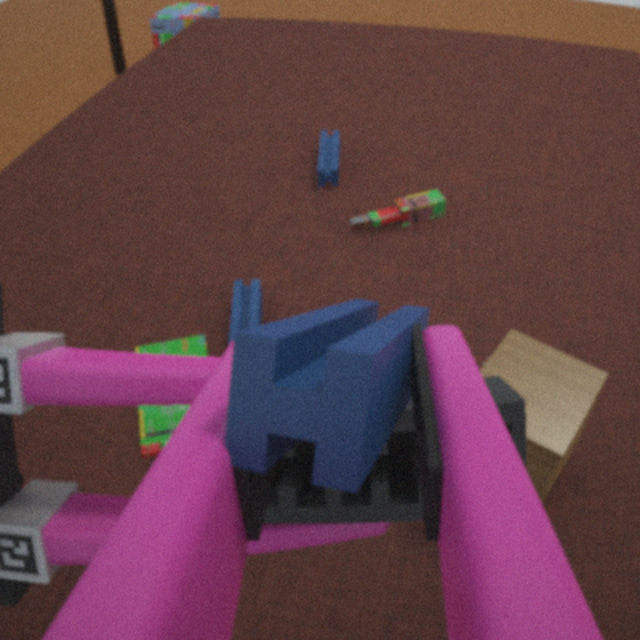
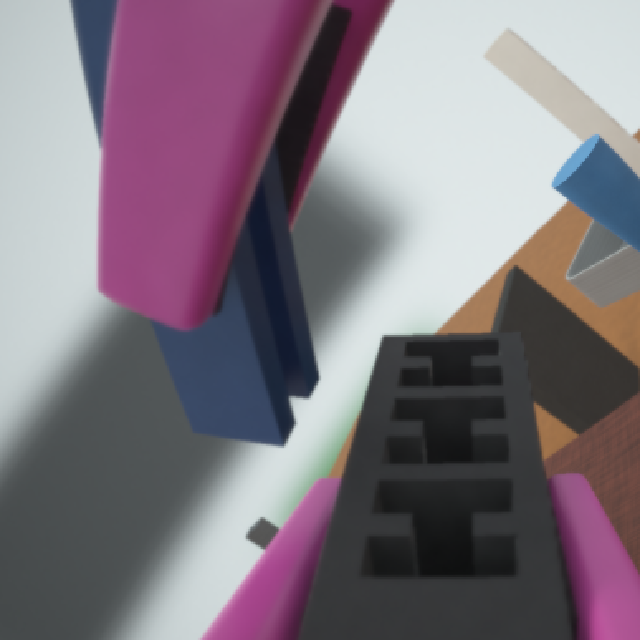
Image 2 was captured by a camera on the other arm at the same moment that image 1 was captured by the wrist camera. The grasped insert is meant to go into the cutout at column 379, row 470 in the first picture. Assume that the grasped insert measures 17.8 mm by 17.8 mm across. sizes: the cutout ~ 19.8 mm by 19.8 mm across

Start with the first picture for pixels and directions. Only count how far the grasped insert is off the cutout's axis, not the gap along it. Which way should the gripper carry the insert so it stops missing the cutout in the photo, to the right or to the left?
It should carry it to the left.
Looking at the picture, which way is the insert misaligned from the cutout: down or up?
Up
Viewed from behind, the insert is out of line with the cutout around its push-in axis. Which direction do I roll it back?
Counterclockwise
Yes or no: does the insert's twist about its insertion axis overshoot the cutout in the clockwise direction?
Yes
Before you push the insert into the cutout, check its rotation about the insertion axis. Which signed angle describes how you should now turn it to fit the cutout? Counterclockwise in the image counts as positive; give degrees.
+9°
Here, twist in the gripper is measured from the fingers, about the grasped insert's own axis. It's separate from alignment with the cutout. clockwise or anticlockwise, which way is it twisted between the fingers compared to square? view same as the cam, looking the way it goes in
clockwise
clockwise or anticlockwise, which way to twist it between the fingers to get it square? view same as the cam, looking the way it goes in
anticlockwise
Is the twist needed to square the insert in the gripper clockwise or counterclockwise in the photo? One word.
counterclockwise
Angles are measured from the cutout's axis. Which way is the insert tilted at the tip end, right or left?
Right
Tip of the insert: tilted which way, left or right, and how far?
10° to the right
